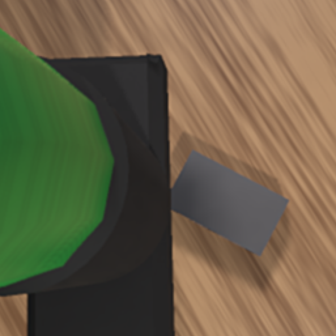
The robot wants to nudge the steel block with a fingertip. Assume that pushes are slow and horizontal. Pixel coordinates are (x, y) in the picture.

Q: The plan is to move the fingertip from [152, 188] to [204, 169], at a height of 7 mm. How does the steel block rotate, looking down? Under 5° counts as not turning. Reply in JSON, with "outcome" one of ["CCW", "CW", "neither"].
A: {"outcome": "CW"}
